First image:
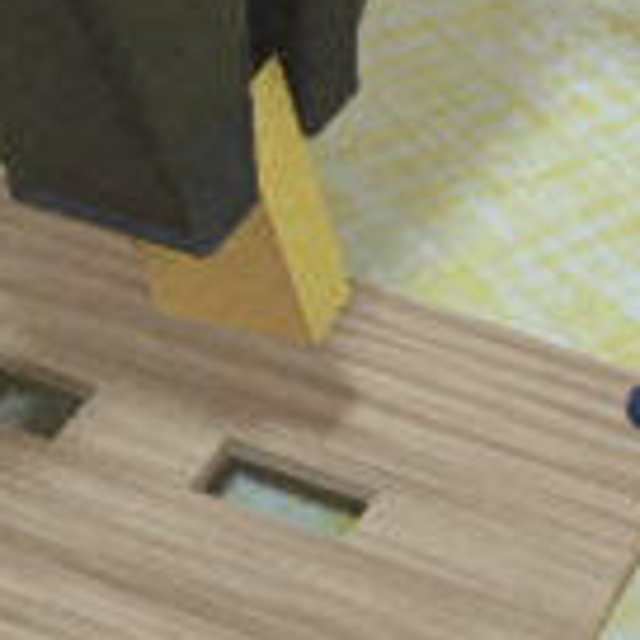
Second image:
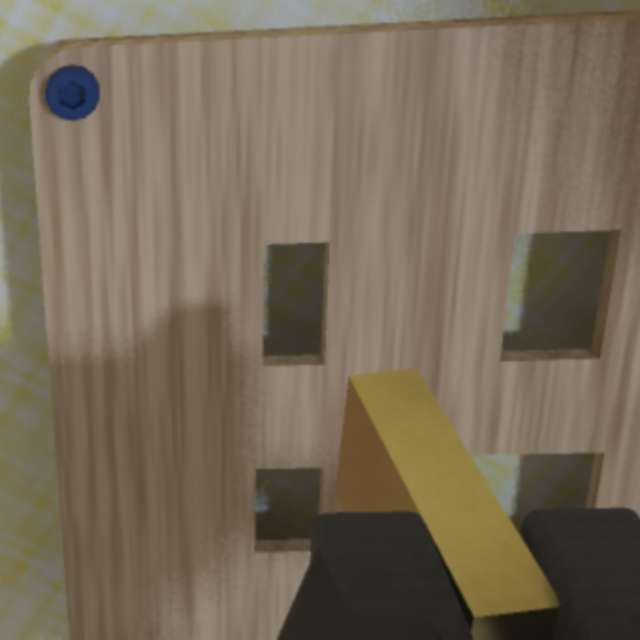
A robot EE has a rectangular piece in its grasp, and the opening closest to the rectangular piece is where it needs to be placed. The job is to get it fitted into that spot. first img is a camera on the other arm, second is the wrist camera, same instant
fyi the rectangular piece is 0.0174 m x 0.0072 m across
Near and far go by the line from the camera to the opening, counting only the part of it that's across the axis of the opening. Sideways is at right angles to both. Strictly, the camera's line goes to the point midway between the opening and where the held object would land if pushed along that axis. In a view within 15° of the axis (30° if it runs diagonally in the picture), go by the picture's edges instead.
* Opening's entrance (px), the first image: (283, 488)
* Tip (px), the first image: (254, 302)
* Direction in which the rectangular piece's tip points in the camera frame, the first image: [0.19, 0.58, 0.79]
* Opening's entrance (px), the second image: (295, 306)
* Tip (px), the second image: (374, 433)
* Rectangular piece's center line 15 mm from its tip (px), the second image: (432, 545)
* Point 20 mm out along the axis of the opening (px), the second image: (324, 390)
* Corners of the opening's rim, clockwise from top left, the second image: (264, 244), (329, 242), (324, 364), (262, 366)
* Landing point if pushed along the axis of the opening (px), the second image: (321, 301)
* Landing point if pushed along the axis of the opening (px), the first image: (272, 511)

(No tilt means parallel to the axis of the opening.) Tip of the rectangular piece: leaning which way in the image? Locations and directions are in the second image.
Left

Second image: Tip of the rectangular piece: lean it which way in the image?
Right

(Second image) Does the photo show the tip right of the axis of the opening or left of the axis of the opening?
Right

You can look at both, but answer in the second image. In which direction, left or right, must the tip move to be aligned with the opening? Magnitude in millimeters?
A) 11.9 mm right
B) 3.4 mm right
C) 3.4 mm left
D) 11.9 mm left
C

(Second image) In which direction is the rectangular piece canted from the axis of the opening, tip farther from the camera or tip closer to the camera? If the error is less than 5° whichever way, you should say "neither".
Closer

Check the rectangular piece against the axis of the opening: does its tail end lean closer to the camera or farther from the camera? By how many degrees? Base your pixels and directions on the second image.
11° farther

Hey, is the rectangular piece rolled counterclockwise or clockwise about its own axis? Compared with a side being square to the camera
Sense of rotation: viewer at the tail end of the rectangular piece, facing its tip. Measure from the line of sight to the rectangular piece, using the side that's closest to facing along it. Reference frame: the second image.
Clockwise
